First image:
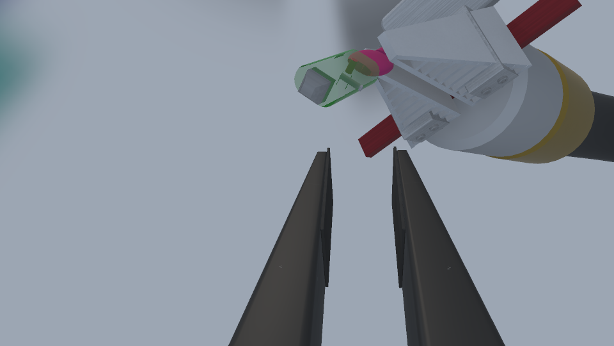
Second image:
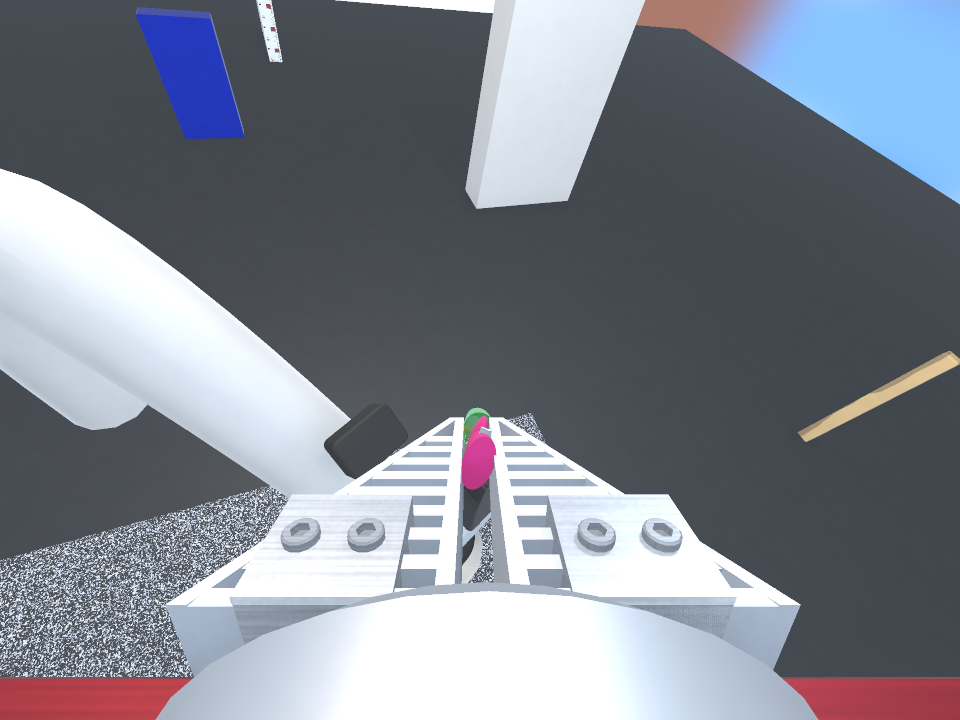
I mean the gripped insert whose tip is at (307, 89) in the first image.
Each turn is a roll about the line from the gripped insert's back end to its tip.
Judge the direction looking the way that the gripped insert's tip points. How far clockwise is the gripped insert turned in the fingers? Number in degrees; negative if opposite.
+21
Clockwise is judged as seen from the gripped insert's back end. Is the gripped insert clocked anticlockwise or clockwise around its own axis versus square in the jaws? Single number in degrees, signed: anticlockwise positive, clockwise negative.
-21
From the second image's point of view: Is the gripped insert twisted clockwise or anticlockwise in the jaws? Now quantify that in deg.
21° clockwise
